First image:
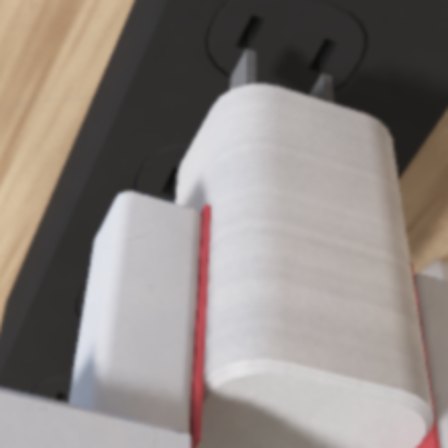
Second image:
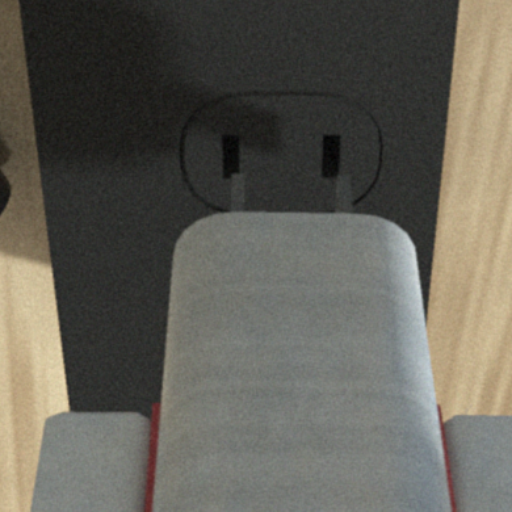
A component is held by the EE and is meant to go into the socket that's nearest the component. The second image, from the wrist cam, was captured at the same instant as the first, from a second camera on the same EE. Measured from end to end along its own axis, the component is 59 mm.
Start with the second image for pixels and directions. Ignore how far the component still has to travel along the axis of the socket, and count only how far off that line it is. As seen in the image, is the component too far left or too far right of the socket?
Too far right

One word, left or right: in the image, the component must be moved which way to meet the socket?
left

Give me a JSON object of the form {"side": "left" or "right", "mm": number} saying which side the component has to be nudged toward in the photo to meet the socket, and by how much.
{"side": "left", "mm": 1}
